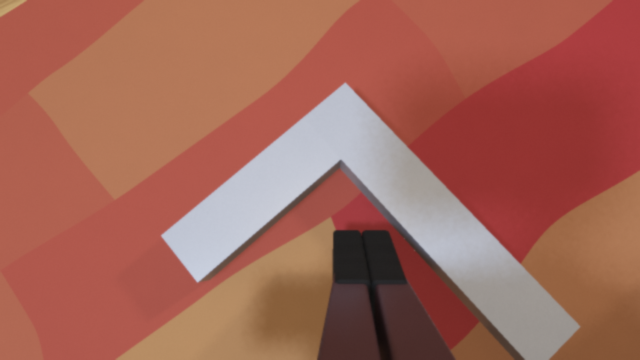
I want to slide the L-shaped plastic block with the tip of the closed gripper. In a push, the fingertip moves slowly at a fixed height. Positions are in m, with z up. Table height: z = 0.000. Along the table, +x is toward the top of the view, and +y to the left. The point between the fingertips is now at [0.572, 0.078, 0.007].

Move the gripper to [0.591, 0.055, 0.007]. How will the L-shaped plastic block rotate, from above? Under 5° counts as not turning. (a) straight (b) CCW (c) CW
b
